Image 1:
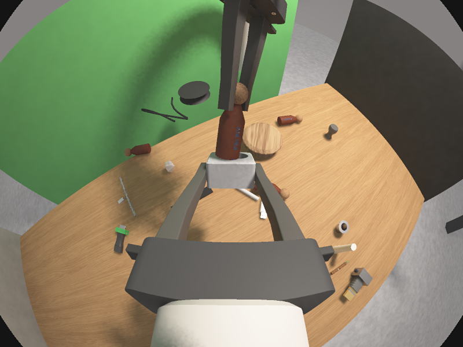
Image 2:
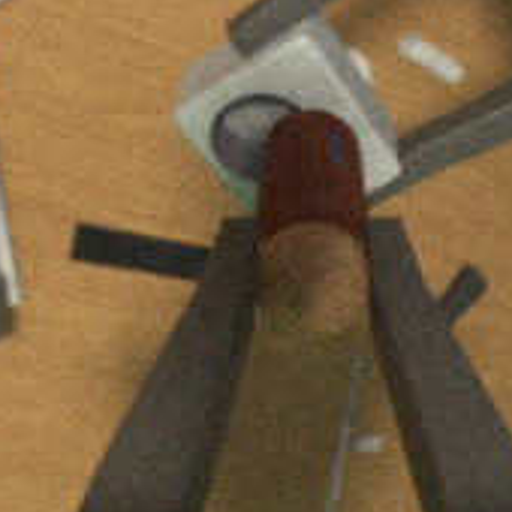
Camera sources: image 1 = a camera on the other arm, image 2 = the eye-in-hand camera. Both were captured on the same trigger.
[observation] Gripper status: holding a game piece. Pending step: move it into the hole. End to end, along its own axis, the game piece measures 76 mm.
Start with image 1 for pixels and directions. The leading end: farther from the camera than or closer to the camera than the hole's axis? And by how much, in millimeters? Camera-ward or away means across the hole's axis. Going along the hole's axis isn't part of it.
9.1 mm closer
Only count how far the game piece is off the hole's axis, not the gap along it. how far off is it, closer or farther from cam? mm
closer, 9.1 mm
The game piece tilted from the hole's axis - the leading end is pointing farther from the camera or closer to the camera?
farther
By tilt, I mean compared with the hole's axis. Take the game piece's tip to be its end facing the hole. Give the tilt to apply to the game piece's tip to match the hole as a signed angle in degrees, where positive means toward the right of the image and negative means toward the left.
+8°
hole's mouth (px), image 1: (235, 155)
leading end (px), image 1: (227, 155)
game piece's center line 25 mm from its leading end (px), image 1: (230, 132)
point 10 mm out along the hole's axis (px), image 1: (236, 146)
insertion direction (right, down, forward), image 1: [-0.02, 0.94, 0.35]
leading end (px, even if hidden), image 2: (311, 154)
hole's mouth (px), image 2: (262, 139)
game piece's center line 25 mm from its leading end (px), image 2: (311, 195)
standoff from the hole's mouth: 2.0 mm
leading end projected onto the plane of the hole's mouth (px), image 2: (311, 150)
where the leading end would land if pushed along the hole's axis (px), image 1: (227, 157)
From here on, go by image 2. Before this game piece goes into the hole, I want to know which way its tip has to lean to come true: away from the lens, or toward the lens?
Toward the lens
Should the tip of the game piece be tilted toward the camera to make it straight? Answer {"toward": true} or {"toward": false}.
{"toward": true}
